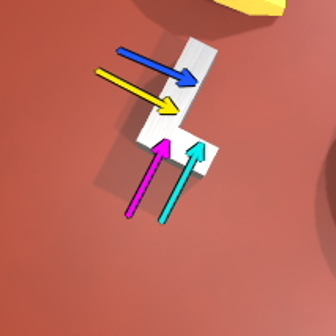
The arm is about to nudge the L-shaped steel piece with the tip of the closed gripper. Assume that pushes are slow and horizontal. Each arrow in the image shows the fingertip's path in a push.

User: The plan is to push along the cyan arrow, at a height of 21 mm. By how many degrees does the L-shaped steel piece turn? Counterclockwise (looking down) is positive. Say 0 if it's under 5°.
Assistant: 21
